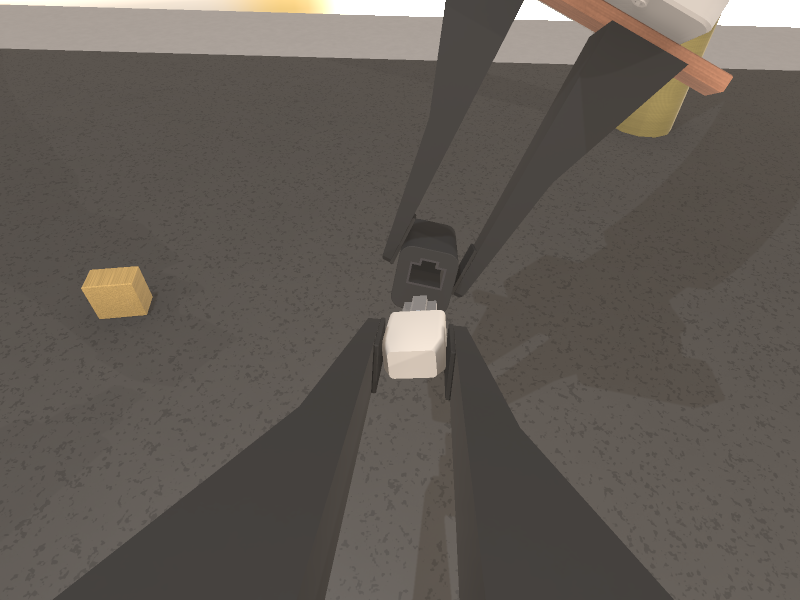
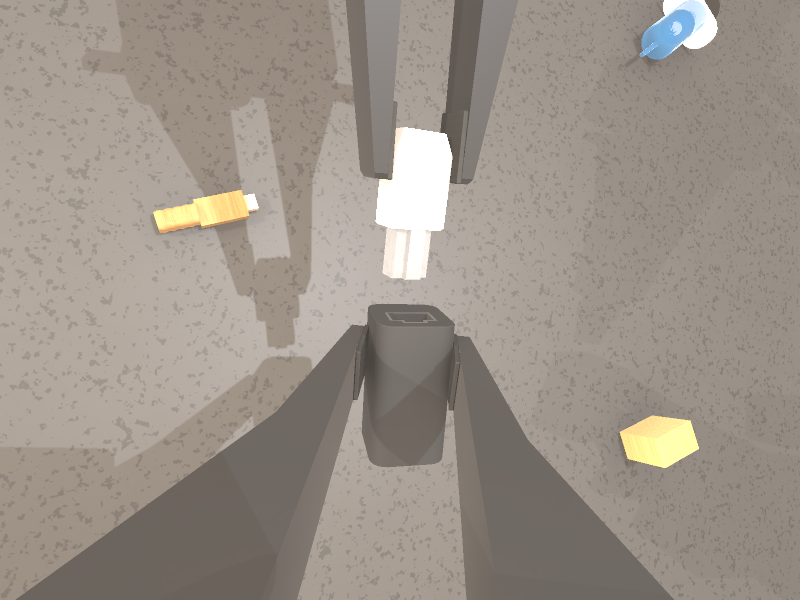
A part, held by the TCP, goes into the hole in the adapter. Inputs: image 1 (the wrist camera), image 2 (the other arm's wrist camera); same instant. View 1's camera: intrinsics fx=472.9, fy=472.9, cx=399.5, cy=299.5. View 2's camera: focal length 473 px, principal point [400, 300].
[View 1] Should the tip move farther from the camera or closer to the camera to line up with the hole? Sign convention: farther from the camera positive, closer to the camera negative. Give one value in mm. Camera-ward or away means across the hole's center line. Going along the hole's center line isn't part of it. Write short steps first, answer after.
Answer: View 1: tip at [421, 309], hole at [426, 276]
View 2: tip at [404, 275], hole at [410, 316]
Let g be the gap along the axis, d the offset away from view 1's camera, and s the offset to the right in view 1
s ≈ -0.7 mm
In view 1 it looks 12.3 mm out along the axis: 0.35 g + 0.94 d + 0.01 s = 12.3
In view 2 it looks 12.3 mm out along the axis: 0.97 g + 0.24 d - 0.1 s = 12.3
Solving: g = 10.3 mm, d = 9.3 mm
Final answer: -9.3

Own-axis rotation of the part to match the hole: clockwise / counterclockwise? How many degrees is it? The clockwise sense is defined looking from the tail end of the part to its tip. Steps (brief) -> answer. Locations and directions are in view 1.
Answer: Across its tip, its midline runs from [405, 310] to [437, 308]
Matched to the hole, that would run from [405, 306] to [436, 313]
So it's rolled about 17° counterclockwise
Final answer: 17 deg clockwise

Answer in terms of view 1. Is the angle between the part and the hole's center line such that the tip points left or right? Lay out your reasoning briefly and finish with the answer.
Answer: Tip at [421, 309]
30 mm back along its center line: [415, 345]
If it were straight, that would be at [417, 349]
The difference has a component of 2.6 px left
At about 3.26 px/mm, that's 2.6 / 3.26 = 0.8 mm
Its tail end leans asin(0.8 / 30) = 2° that way, so its tip points right
Final answer: right

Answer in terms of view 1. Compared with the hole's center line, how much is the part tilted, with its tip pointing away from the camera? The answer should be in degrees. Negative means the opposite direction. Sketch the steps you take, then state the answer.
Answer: Tip at [421, 309]
30 mm back along its center line: [415, 345]
If it were straight, that would be at [417, 349]
The difference has a component of 3.8 px closer to the camera
At about 2.85 px/mm, that's 3.8 / 2.85 = 1.3 mm
Its tail end leans asin(1.3 / 30) = 2° that way, so its tip points farther from the camera
Final answer: 2

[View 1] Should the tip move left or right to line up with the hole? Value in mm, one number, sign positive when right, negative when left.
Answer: 0.7
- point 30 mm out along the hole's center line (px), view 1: [423, 308]
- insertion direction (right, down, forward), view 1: [0.08, -0.40, 0.91]
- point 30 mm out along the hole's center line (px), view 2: [417, 213]
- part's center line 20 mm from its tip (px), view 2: [411, 210]
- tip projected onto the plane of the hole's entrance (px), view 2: [401, 308]
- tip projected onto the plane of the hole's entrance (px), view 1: [422, 298]

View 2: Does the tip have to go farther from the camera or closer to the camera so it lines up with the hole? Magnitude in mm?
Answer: 8.9 mm closer

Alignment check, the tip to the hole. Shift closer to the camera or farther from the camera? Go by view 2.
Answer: closer
